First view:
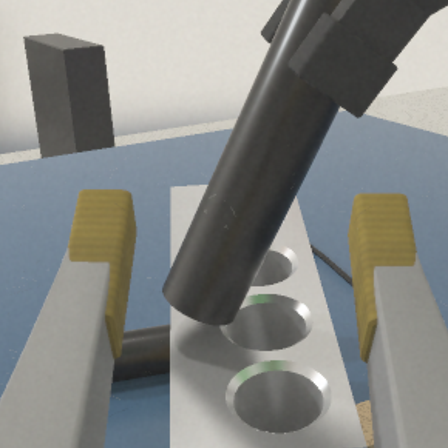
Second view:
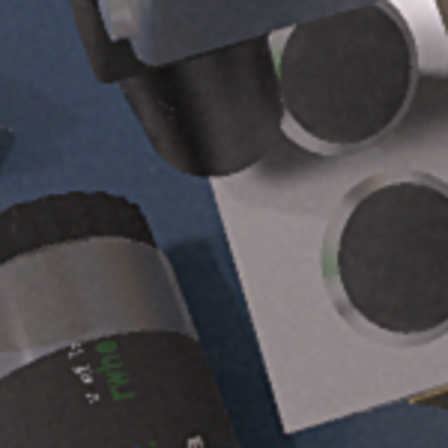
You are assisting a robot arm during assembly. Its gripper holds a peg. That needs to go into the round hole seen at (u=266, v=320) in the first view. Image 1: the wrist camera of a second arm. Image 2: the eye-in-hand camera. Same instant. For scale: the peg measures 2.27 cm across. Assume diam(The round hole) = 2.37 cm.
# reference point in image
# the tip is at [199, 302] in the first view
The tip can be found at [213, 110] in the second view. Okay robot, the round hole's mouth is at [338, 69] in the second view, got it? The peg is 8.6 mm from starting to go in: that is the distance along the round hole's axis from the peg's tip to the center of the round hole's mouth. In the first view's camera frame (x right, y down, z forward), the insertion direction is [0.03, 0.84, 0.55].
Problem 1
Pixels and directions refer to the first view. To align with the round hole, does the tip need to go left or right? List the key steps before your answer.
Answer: Tip at [199, 302], round hole at [266, 320]
Gap along the axis ≈ 8.6 mm
Pushed straight in, it lands at [200, 325]
Its miss has a component of 65.5 px left
Scale that way ≈ 3.39 px/mm
Offset = 65.5 / 3.39 = 19.3 mm
Answer: right
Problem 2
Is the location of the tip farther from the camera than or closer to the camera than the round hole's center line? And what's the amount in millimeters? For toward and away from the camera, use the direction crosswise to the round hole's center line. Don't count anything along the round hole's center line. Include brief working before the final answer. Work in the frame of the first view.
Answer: The first view: tip at [199, 302], round hole at [266, 320]
The second view: tip at [213, 110], round hole at [338, 69]
Let g be the gap along the axis, d the offset away from the first view's camera, and s the offset to the right in the first view
s ≈ -19.3 mm
In the first view it looks 5.8 mm out along the axis: 0.79 g + 0.61 d + 0.03 s = 5.8
In the second view it looks 11.3 mm across the axis (down is positive): -0.83 d - 0.56 s = 11.3
Solving: g = 8.5 mm, d = -0.6 mm
Answer: closer, 0.6 mm
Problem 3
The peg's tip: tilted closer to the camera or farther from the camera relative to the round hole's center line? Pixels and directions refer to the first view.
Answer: closer
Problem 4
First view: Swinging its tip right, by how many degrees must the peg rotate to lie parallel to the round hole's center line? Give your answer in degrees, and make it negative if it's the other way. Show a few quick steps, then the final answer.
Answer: Tip at [199, 302]
50 mm back along its center line: [271, 148]
If it were straight, that would be at [186, 142]
The difference has a component of 84.5 px right
At about 3.87 px/mm, that's 84.5 / 3.87 = 21.8 mm
Its back end leans asin(21.8 / 50) = 26° that way, so its tip points left
Answer: 26
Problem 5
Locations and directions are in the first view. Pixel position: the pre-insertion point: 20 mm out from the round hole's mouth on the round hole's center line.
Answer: [265, 264]
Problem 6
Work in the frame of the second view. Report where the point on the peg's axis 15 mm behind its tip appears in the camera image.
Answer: [199, 76]
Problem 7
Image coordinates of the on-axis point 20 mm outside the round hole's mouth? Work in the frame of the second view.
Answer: [279, 54]
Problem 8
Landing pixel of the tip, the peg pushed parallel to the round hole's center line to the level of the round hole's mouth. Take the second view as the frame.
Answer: [239, 114]
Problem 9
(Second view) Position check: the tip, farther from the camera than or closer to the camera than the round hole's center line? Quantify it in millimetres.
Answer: farther, 16.3 mm
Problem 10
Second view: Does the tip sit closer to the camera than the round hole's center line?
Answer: no
